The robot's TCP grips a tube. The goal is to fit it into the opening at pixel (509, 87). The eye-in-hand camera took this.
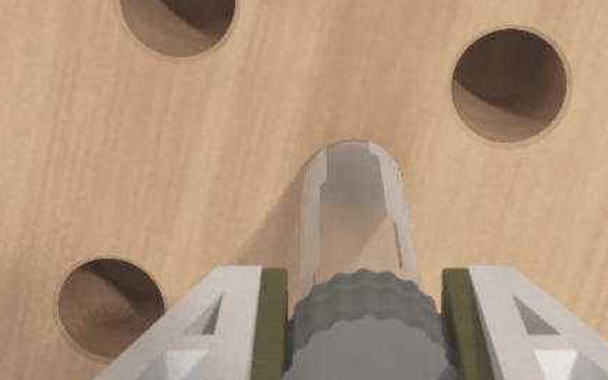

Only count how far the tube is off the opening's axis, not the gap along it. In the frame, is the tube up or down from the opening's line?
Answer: It's down from the line in the frame.

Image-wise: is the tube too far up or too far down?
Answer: Too far down

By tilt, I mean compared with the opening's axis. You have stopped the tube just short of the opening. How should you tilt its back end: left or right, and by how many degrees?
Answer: Left, 3°

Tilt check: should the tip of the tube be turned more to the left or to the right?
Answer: right

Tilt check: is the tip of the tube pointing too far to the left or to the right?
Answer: left

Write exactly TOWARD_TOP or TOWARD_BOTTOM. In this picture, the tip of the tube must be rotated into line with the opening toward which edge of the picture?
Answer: TOWARD_BOTTOM

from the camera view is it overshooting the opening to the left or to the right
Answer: to the left

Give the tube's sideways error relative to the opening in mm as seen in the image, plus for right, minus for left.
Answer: -17.3 mm

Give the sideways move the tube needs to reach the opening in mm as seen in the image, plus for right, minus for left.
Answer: +17.3 mm
